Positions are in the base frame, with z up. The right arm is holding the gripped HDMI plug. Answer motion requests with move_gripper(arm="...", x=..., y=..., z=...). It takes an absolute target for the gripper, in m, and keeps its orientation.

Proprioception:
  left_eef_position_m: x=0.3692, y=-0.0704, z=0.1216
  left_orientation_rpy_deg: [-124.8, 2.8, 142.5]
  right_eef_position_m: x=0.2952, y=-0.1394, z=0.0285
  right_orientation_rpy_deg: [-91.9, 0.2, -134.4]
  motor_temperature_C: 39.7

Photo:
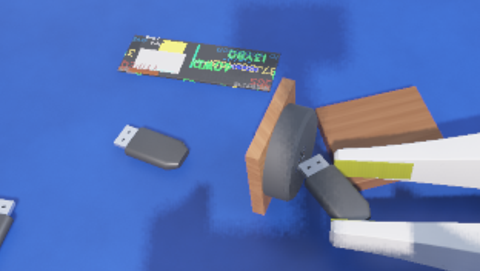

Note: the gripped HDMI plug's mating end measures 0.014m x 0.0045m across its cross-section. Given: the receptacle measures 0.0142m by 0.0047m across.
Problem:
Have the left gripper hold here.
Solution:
move_gripper(arm="left", x=0.3692, y=-0.0704, z=0.1216)
